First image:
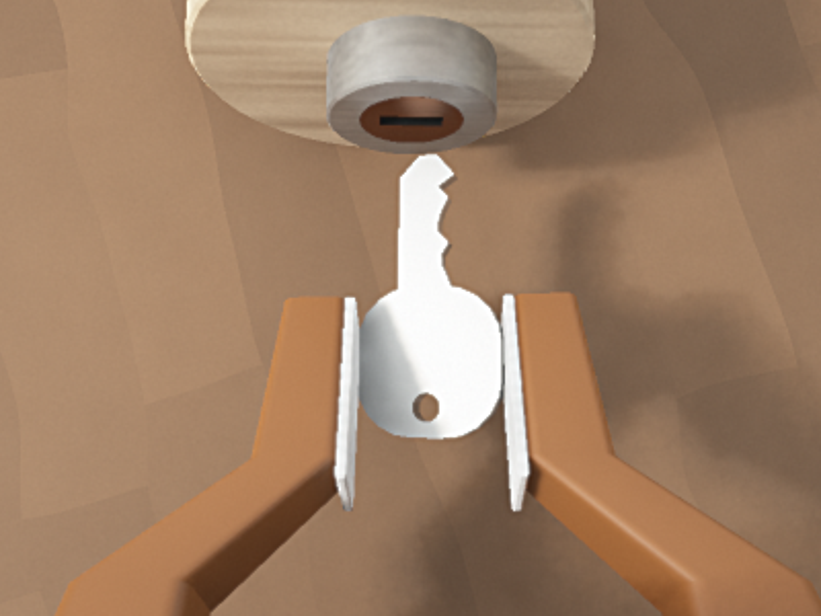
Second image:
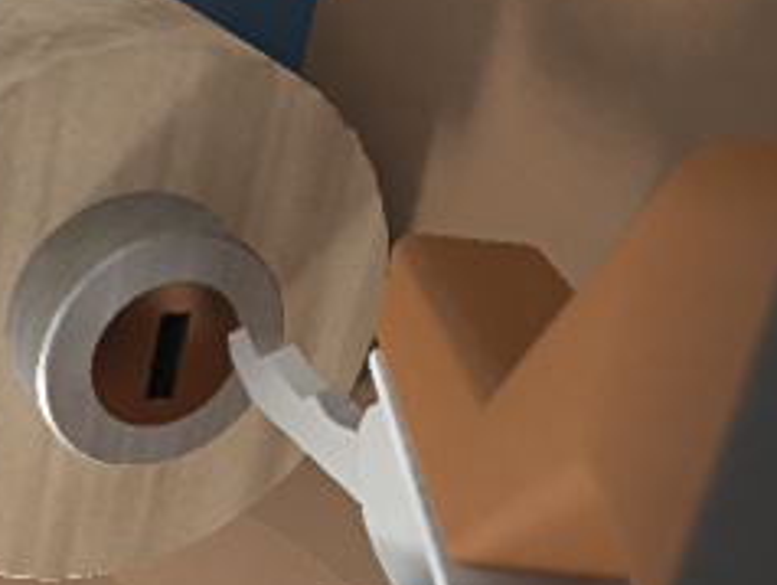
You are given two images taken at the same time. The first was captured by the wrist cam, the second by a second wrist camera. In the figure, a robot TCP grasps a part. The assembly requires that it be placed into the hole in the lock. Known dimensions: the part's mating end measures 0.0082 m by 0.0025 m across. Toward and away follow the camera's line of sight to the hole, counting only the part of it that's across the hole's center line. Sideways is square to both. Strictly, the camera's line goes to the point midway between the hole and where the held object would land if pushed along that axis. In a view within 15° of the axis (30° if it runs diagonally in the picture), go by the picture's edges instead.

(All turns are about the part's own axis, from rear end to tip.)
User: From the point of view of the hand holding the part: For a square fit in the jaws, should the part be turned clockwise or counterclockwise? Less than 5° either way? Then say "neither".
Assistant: clockwise
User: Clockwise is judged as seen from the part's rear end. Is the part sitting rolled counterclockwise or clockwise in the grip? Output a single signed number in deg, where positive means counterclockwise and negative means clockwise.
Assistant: +16
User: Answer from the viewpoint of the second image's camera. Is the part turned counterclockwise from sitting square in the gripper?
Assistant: yes
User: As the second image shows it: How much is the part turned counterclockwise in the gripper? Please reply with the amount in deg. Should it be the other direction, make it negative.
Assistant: +16
